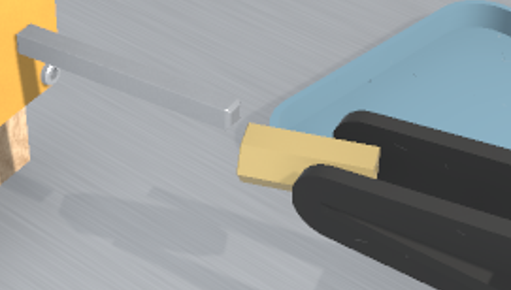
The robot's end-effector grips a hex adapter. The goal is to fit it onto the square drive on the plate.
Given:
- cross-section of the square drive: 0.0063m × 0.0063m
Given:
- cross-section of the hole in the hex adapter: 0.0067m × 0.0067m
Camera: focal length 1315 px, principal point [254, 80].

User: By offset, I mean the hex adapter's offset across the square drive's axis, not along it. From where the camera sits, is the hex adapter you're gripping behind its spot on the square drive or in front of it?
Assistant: Behind

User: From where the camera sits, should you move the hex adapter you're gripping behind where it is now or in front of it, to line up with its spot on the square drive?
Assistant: In front

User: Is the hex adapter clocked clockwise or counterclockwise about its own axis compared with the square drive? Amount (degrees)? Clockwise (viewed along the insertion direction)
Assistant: Counterclockwise, 8°

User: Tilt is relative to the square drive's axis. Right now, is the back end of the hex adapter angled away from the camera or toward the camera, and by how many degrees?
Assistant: Away from the camera, 13 degrees

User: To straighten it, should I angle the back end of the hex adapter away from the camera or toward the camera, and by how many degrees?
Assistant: Toward the camera, 13 degrees

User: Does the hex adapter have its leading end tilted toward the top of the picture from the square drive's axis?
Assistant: No

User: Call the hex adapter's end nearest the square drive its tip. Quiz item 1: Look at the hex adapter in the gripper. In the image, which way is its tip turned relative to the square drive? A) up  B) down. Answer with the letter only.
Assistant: B
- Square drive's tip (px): [235, 115]
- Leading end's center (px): [244, 152]
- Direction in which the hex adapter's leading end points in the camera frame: [-0.97, -0.18, 0.17]
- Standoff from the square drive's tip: 2.5 mm
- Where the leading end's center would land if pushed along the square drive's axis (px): [235, 148]
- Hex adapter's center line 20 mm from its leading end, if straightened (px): [314, 178]
